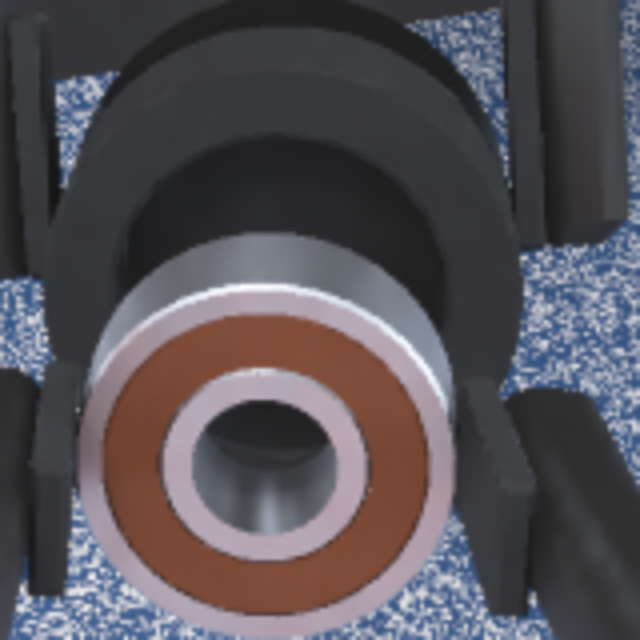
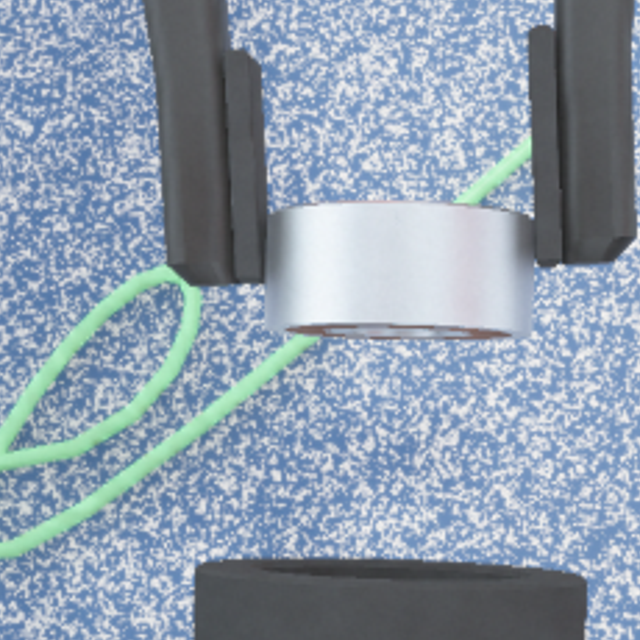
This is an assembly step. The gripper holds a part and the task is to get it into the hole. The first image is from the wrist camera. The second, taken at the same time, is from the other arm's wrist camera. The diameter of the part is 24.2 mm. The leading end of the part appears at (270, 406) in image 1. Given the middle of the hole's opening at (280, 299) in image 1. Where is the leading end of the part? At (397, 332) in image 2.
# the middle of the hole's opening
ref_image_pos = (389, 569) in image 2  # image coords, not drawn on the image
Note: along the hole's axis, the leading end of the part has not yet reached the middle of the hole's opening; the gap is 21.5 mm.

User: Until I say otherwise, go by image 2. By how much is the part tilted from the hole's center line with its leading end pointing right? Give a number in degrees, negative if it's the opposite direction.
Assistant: 0
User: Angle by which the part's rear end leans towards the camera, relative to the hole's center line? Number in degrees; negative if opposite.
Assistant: 0
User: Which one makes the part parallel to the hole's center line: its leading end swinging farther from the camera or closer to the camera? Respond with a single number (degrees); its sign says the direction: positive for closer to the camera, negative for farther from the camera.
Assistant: 0
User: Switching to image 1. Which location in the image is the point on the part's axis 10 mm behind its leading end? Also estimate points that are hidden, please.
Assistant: (264, 465)
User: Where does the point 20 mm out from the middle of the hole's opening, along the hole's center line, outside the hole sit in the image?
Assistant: (271, 398)
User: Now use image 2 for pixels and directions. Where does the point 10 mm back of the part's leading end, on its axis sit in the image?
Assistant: (401, 221)
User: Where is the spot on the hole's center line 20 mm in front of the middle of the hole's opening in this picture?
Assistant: (397, 349)
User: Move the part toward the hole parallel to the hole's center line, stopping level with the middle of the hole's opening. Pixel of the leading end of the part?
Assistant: (389, 569)
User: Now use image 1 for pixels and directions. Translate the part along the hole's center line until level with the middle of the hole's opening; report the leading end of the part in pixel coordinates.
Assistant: (280, 298)
